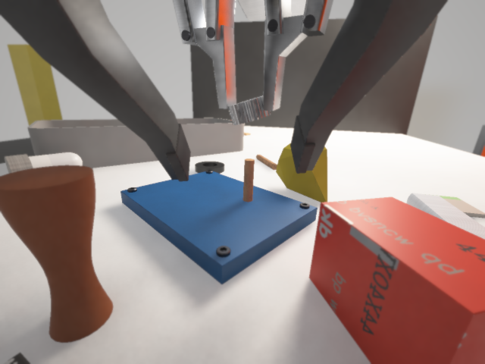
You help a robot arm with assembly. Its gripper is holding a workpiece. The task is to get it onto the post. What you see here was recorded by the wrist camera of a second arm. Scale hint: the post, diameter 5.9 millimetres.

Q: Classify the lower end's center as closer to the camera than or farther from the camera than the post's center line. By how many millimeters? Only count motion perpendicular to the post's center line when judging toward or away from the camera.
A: Can't tell exactly from this view: somewhere between 4.0 mm closer and 7.0 mm farther. A closer look or another angle would help.
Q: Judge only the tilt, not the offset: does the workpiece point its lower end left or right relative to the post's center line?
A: Right
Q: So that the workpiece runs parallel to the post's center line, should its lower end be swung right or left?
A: Left
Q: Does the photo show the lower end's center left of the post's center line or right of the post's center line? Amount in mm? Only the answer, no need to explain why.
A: Right, 0.2 mm
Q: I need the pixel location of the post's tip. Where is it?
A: [249, 159]
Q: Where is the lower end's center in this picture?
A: [251, 119]
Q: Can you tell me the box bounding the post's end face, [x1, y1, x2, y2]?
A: [244, 158, 254, 160]
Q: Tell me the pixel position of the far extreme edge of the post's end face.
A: [249, 158]
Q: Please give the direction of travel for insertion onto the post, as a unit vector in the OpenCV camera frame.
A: [-0.03, 0.94, 0.33]
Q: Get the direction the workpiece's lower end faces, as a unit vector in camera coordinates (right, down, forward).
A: [0.27, 0.90, 0.33]
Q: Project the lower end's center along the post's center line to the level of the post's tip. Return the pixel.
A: [249, 159]
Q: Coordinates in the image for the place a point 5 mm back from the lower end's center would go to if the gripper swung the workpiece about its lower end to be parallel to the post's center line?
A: [252, 109]
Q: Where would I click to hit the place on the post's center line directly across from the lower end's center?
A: [251, 119]
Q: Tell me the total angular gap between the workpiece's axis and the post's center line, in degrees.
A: 18°
